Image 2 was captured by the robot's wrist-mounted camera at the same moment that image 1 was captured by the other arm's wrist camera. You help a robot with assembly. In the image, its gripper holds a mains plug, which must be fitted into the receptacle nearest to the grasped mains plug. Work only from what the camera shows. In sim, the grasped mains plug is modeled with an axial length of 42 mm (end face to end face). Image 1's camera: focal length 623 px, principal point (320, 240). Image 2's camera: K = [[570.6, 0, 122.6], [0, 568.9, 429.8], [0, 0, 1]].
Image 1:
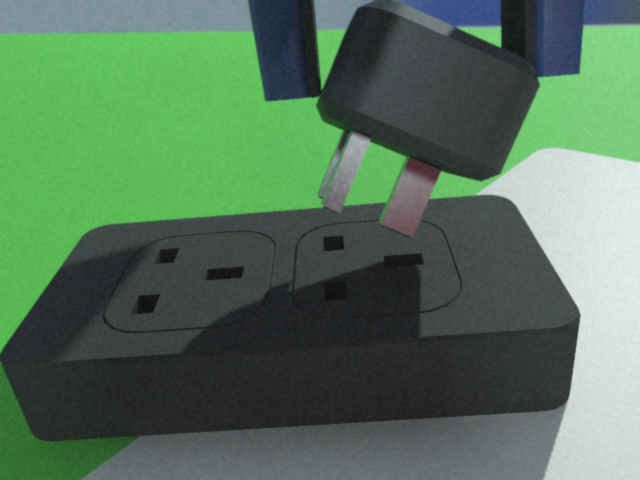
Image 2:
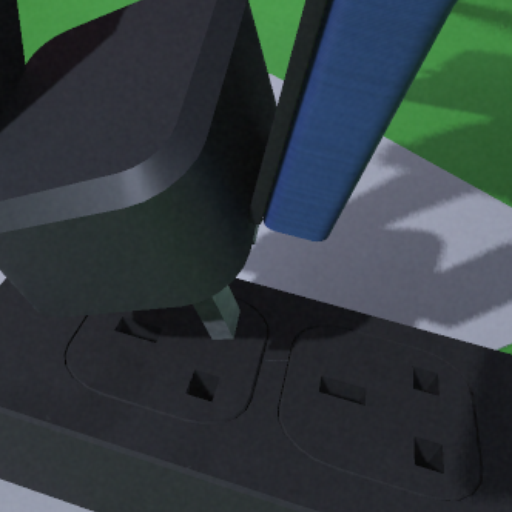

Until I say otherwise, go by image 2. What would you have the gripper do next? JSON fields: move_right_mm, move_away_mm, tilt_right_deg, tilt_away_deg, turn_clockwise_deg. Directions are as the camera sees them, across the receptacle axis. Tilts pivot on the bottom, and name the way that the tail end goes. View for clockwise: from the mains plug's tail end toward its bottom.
{"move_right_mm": -1.6, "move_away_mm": -1.9, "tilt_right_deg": 29, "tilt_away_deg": 18, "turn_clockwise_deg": 0}

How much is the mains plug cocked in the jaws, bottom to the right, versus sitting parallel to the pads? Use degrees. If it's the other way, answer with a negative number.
27

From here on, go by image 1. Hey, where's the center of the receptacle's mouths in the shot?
(372, 262)

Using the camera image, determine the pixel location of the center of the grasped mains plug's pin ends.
(364, 219)

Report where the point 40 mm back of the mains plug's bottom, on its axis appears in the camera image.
(434, 53)

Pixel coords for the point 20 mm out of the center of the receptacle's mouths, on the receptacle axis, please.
(368, 187)

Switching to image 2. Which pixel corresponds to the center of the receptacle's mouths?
(172, 339)

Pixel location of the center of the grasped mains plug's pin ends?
(192, 284)

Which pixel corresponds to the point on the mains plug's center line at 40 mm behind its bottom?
(94, 103)

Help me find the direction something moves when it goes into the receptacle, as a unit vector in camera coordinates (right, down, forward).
[-0.10, 0.66, 0.75]

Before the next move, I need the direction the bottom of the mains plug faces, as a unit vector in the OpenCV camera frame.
[0.45, 0.46, 0.77]

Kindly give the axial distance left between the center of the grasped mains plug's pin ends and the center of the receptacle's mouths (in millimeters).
13.0 mm

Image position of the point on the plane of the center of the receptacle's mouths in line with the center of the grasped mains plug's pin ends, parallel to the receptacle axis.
(180, 335)

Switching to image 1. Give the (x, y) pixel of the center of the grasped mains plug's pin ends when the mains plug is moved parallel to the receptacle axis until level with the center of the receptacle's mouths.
(367, 267)
